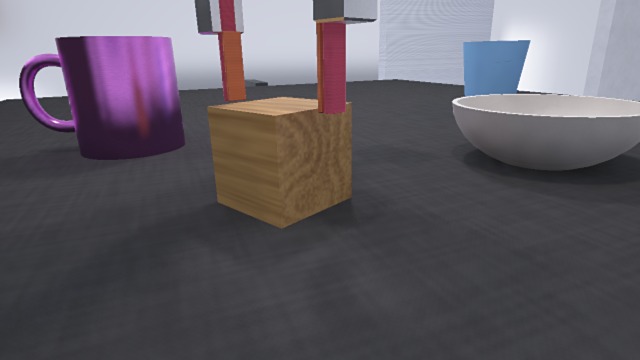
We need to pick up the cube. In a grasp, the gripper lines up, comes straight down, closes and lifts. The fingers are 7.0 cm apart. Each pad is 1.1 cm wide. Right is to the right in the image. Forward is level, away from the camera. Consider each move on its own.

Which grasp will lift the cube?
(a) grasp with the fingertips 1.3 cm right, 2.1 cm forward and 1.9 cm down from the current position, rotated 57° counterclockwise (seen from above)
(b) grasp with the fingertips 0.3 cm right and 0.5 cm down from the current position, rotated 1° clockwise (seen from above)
(b)
